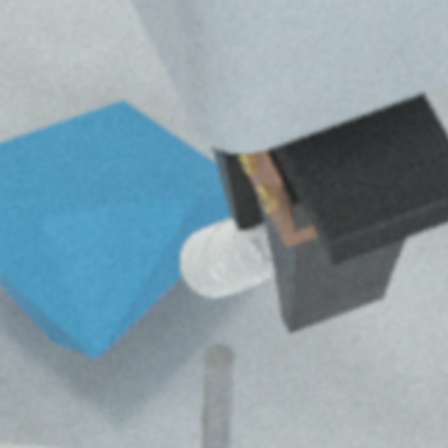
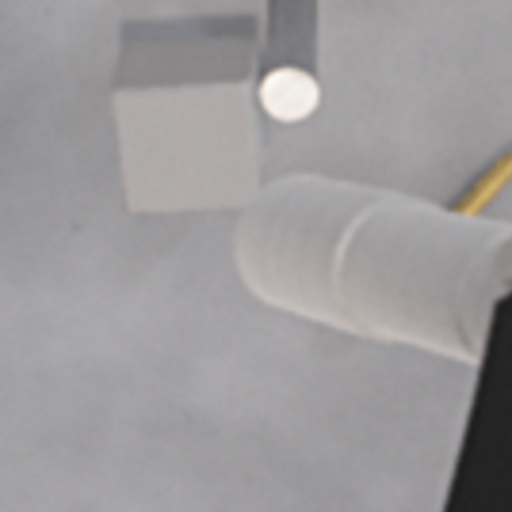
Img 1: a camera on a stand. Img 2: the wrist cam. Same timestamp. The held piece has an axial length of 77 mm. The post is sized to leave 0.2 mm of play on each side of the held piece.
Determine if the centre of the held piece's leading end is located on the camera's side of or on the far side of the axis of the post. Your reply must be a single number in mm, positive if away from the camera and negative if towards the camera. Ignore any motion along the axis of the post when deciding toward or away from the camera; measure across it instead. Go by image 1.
-0.9

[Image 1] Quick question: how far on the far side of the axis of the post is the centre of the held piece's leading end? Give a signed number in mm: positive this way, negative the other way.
-0.9
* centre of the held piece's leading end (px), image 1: (213, 262)
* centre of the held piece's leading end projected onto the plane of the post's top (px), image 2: (298, 106)
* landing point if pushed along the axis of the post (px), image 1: (211, 359)

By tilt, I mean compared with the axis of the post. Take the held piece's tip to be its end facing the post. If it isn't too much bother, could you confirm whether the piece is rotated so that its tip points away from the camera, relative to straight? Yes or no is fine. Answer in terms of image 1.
Yes

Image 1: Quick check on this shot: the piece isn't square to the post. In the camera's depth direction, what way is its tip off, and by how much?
Away from the camera, 32°

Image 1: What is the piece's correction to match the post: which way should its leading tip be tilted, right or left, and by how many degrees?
Right, 14 degrees

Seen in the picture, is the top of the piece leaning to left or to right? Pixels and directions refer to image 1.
right
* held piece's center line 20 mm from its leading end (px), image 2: (398, 269)

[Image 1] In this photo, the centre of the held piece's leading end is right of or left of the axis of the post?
left

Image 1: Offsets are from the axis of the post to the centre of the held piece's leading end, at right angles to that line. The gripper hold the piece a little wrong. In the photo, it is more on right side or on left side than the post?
Left side
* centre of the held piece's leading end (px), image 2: (295, 240)
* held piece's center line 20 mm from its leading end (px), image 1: (239, 253)
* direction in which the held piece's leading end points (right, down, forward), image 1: [-0.21, 0.12, 0.97]
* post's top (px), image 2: (289, 94)
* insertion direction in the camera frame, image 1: [0.01, 0.63, 0.78]
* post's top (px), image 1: (219, 355)
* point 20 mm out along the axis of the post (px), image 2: (286, 171)
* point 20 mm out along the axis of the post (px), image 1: (220, 297)
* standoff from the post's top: 32.5 mm

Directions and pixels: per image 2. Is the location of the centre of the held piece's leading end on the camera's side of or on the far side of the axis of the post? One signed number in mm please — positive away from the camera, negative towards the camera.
1.5

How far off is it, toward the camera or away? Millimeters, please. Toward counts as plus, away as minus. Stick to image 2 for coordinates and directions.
-1.5 mm
